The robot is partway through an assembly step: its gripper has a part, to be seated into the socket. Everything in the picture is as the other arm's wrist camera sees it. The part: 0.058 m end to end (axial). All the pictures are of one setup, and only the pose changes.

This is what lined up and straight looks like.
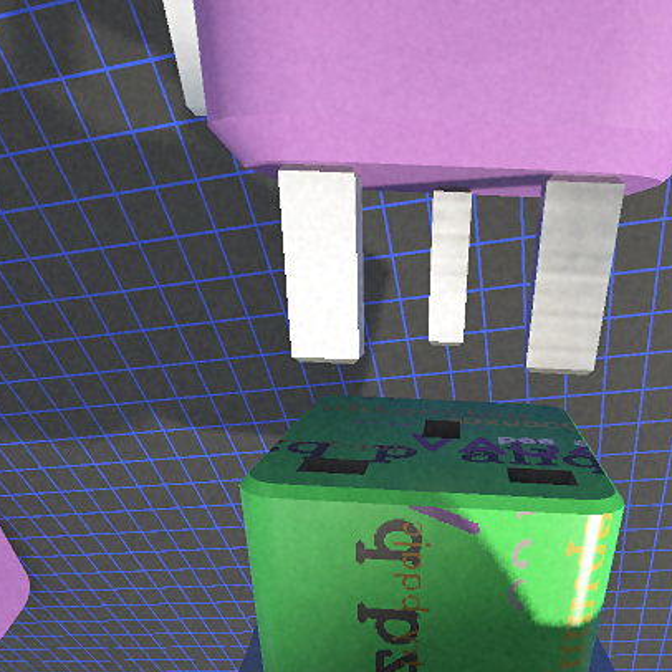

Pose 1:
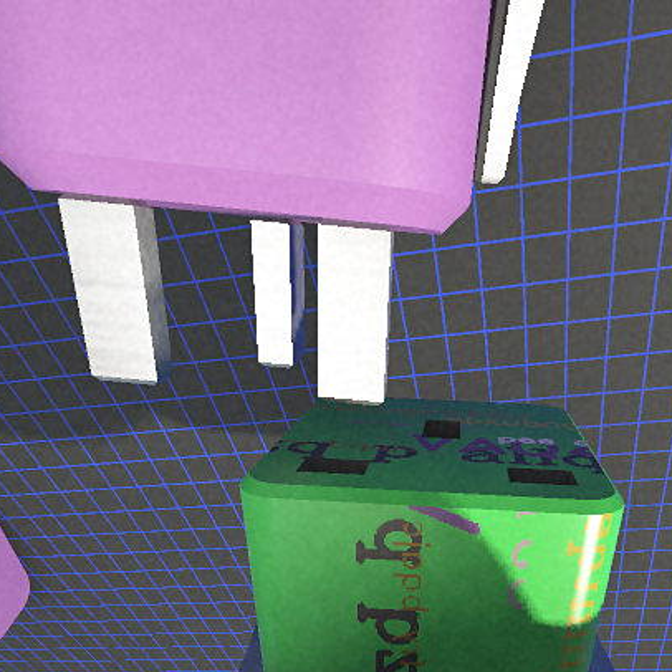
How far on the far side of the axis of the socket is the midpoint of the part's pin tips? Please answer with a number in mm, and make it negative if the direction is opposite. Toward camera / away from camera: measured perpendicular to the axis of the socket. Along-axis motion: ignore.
3

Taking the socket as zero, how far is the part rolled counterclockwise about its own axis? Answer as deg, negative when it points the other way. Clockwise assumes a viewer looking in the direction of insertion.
2

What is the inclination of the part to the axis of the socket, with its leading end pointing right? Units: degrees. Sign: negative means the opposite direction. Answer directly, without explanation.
-3

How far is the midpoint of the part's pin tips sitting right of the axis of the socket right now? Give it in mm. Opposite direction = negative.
-20

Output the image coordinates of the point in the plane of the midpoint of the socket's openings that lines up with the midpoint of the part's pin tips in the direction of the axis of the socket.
(274,436)

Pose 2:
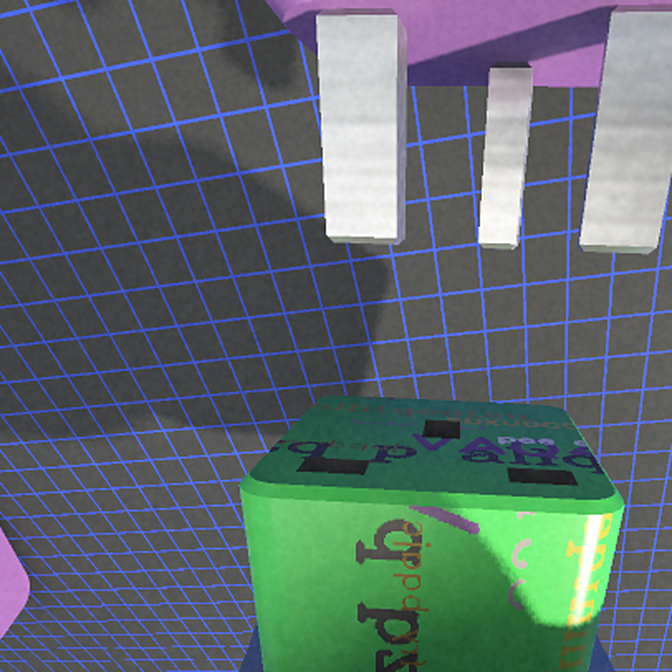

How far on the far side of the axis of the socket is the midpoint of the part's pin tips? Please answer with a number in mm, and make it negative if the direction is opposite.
0

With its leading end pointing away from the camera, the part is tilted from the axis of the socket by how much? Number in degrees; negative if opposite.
0

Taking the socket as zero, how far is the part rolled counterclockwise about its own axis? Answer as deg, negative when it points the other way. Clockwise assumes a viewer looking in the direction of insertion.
-7

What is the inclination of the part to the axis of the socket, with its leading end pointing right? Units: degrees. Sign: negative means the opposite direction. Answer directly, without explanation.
0

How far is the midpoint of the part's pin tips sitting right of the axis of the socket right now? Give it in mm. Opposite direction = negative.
5

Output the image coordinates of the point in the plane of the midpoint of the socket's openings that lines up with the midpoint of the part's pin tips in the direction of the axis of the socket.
(478,446)
